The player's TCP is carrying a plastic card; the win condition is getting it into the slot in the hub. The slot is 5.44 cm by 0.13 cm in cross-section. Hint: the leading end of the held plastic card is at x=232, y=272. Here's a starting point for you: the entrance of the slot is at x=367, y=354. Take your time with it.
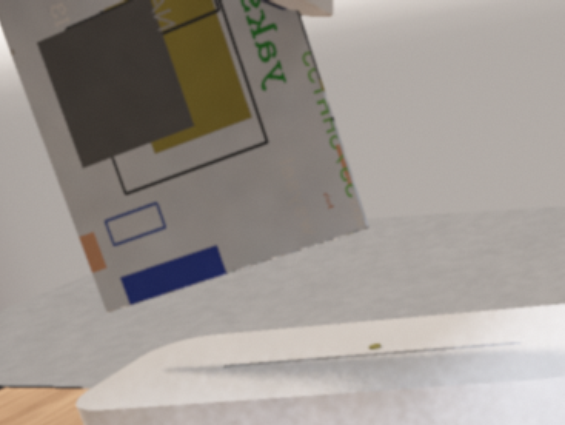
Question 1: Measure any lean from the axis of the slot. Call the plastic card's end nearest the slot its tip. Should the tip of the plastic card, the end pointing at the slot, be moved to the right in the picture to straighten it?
No

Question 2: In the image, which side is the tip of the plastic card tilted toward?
Right

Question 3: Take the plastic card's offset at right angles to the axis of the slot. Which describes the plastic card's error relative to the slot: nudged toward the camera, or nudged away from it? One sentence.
It's nudged away from the camera.

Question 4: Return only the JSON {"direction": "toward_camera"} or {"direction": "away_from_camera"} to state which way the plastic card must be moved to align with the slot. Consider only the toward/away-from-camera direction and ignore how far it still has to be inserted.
{"direction": "toward_camera"}

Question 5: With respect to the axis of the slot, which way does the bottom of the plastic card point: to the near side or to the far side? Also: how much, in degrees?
15 deg to the near side

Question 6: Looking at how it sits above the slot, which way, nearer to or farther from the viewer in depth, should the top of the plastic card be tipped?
Toward the viewer
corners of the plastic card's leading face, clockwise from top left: x=113, y=311, x=359, y=230, x=362, y=230, x=116, y=310
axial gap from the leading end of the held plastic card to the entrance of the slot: 1.48 cm
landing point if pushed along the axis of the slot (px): x=256, y=353
